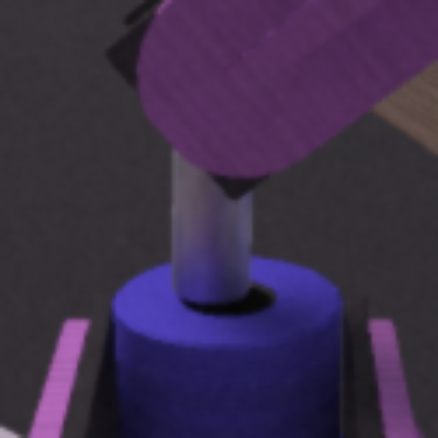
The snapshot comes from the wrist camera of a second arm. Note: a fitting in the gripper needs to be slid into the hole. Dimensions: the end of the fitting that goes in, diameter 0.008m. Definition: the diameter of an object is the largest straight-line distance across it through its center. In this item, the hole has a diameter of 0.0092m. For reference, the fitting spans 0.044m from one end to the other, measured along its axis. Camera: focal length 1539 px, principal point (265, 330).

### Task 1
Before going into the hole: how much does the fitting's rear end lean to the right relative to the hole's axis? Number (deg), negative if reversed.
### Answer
2.4
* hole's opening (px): (228, 297)
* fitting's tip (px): (210, 288)
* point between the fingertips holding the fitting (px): (176, 107)
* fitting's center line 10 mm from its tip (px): (213, 196)
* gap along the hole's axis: 1.0 mm
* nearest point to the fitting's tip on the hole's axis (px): (228, 288)
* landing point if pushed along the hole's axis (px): (210, 297)
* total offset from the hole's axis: 1.8 mm
